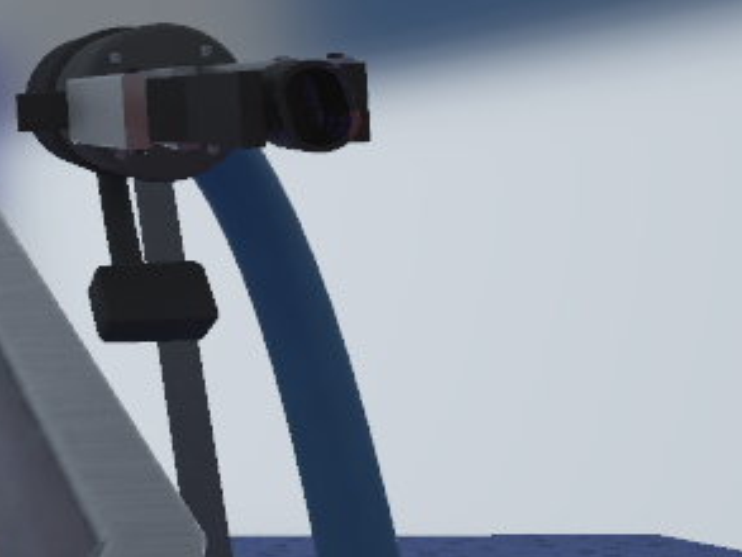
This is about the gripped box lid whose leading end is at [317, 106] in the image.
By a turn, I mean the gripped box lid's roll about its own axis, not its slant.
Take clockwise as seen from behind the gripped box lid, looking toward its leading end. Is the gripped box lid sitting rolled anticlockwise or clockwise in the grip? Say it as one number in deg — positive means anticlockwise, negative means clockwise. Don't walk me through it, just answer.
-12

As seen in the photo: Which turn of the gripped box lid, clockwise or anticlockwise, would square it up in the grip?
Clockwise
